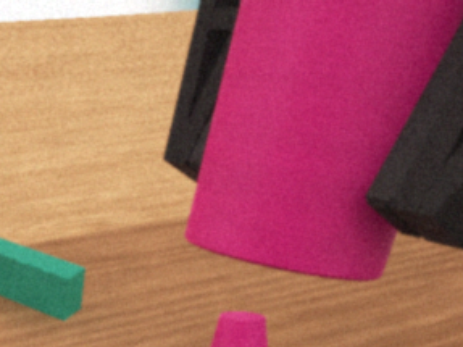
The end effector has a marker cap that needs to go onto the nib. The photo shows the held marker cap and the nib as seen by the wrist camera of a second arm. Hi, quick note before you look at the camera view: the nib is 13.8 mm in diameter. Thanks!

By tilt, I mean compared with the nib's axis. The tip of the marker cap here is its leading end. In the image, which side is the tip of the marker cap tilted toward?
Left

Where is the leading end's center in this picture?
[278, 256]

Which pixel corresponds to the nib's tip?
[242, 316]

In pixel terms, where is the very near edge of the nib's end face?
[241, 320]

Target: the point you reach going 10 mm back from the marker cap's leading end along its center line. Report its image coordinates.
[312, 142]

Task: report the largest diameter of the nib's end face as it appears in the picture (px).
46

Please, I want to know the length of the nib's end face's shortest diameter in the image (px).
9

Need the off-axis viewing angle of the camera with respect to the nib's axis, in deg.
78

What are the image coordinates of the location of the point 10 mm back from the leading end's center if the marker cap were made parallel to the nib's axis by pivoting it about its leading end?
[292, 141]
